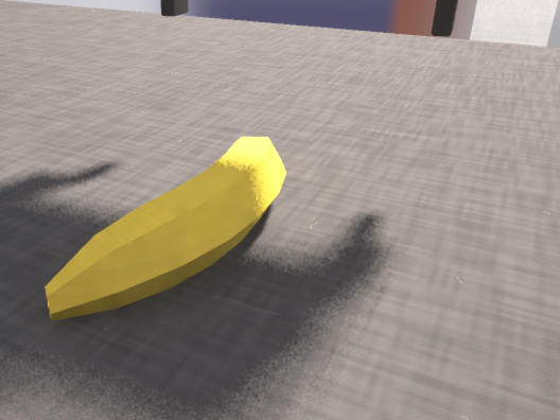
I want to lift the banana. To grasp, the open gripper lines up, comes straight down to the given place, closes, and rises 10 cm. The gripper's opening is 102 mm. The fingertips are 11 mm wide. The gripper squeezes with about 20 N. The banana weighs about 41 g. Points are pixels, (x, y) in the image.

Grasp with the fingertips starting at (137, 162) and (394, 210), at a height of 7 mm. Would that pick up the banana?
Yes.
